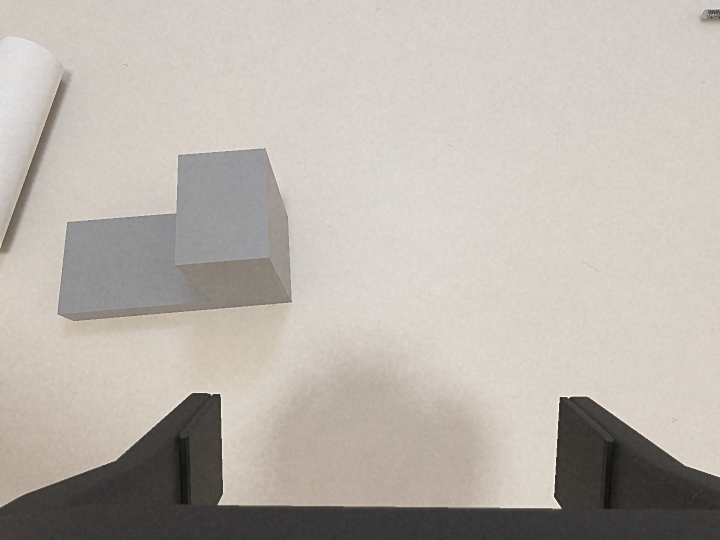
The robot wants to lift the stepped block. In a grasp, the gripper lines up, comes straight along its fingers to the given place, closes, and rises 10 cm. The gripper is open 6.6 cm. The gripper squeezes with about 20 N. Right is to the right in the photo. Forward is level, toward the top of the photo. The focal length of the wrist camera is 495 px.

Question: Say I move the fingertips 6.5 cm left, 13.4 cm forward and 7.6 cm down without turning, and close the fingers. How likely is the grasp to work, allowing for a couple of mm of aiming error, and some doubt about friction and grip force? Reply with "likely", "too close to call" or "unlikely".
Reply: unlikely
